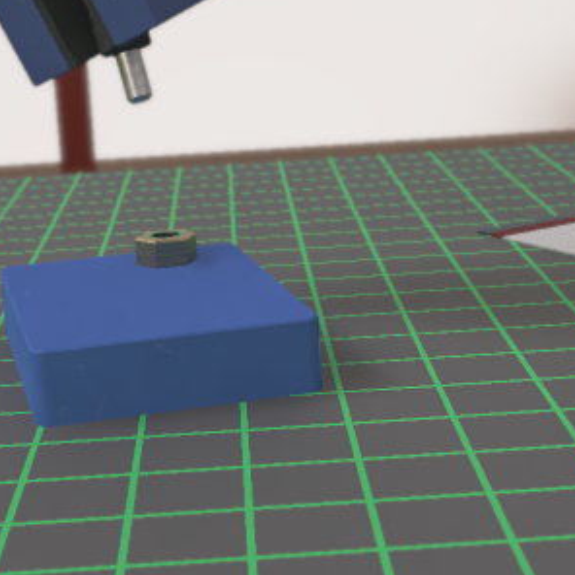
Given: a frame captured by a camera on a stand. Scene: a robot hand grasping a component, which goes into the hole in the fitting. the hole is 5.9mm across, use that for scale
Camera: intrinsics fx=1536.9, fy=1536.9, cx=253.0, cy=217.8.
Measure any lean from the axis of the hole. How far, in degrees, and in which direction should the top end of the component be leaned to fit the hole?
11° to the right

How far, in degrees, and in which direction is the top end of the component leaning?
11° to the left

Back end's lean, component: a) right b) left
b

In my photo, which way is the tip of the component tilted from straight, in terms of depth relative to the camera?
Toward the camera

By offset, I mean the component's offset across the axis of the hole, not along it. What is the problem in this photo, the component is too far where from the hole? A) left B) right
A

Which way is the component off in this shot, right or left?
It's off to the left.
